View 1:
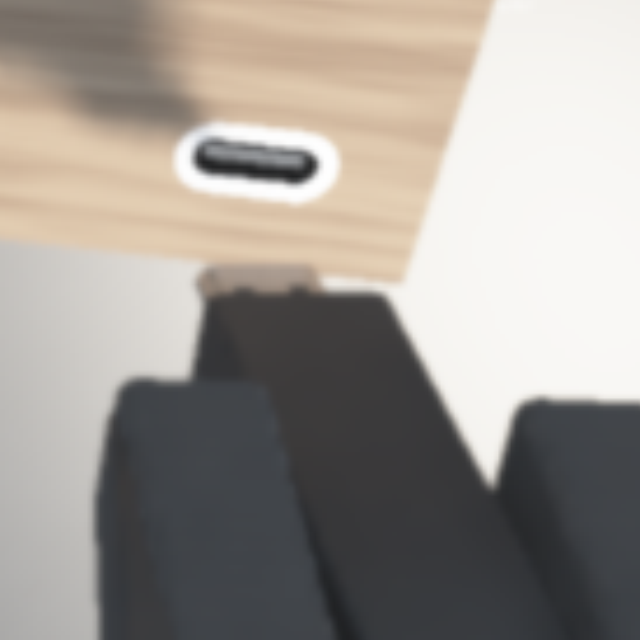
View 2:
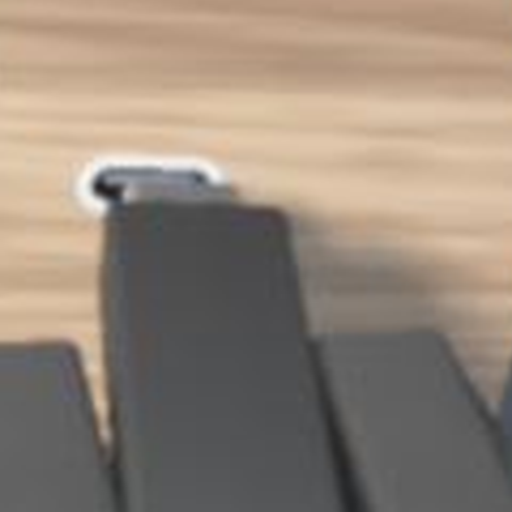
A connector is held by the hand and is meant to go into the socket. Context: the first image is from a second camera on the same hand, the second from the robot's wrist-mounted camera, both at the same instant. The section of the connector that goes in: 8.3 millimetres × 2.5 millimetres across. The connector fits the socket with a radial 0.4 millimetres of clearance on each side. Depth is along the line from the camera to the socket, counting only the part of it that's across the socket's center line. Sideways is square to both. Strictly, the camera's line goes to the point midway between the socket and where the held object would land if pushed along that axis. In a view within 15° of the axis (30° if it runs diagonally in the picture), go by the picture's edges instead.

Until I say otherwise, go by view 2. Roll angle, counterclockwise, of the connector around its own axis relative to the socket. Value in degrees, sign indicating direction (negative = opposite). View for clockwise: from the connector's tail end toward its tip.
4

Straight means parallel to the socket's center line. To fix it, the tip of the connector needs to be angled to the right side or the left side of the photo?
It needs to be angled to the left side.

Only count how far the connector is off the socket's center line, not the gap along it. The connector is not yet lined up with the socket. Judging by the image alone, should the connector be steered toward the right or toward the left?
Toward the left

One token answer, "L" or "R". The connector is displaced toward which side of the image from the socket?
R

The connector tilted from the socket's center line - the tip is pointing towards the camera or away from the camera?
away

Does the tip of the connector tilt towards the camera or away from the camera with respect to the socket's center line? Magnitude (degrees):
away, 3°

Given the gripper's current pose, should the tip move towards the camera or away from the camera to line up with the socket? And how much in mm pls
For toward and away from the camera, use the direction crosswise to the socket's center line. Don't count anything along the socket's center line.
away, 3.6 mm
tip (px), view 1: (255, 277)
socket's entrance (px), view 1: (256, 162)
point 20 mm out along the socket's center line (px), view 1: (306, 333)
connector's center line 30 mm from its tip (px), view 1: (398, 577)
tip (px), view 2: (183, 194)
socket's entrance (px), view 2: (150, 185)
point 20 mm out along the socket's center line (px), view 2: (203, 343)
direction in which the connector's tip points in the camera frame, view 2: [0.11, -0.56, 0.82]
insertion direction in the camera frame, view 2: [-0.01, -0.57, 0.82]
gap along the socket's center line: 7.7 mm
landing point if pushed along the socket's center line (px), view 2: (163, 137)
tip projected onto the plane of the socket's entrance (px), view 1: (237, 214)

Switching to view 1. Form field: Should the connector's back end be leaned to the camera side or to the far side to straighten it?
The back end should be leaned 3° to the camera side.

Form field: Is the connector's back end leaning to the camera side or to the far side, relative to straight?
The back end leans 3° to the far side.
